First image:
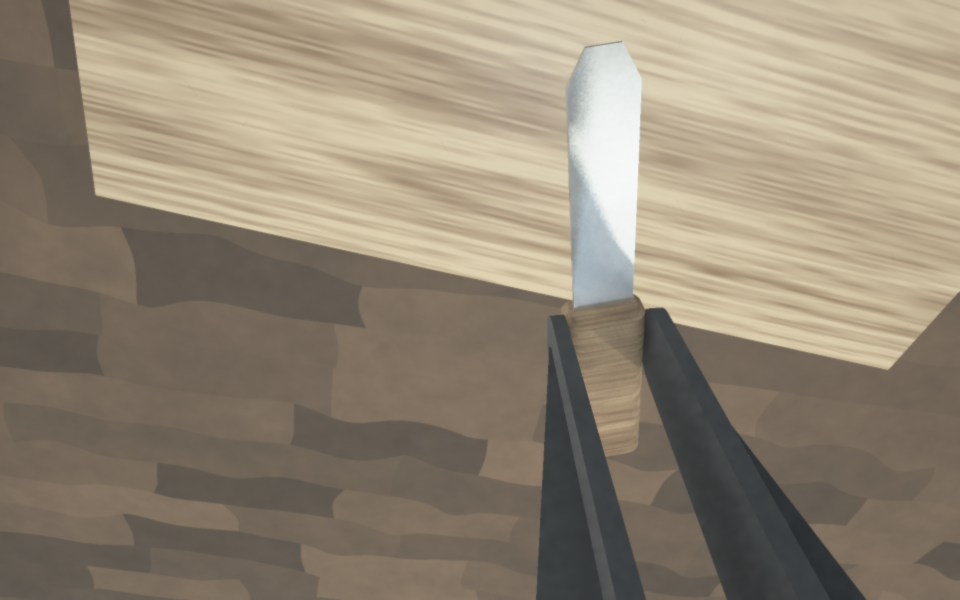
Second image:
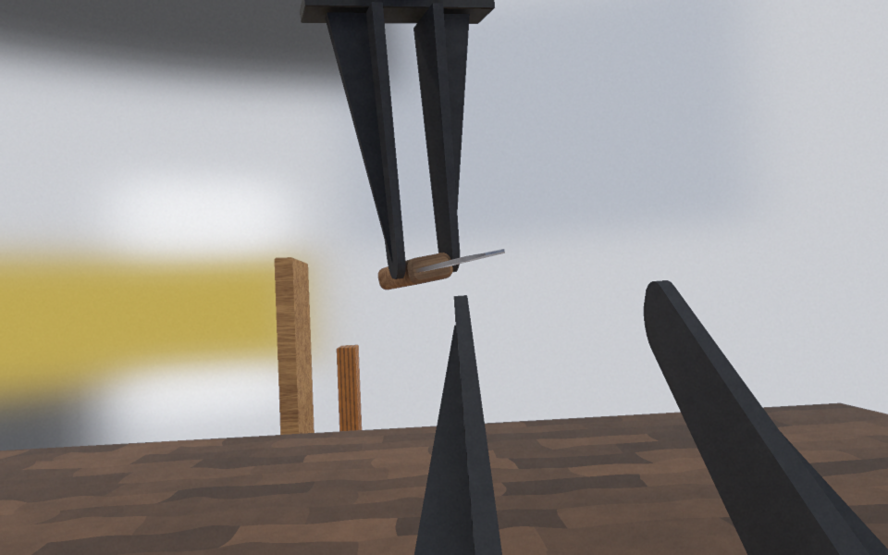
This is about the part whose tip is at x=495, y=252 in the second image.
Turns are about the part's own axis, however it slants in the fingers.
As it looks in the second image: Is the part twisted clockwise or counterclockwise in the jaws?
counterclockwise
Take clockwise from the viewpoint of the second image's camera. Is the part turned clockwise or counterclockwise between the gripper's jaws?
counterclockwise
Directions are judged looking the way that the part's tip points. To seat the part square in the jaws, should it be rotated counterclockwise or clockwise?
counterclockwise
